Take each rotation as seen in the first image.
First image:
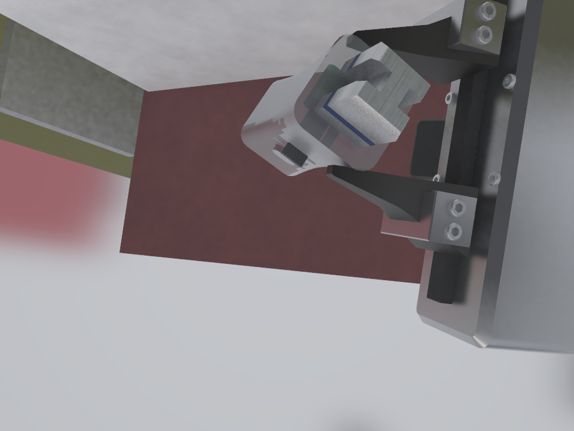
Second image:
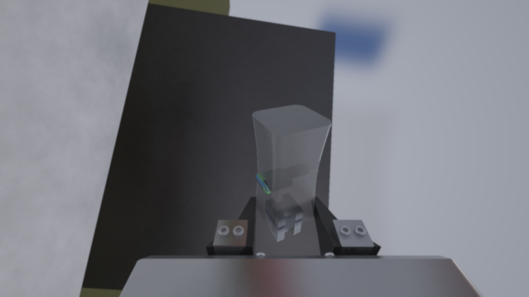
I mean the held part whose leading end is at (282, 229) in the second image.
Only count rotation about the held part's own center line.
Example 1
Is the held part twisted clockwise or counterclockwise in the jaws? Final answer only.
clockwise

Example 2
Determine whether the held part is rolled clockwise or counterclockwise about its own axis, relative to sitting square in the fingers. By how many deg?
25° clockwise
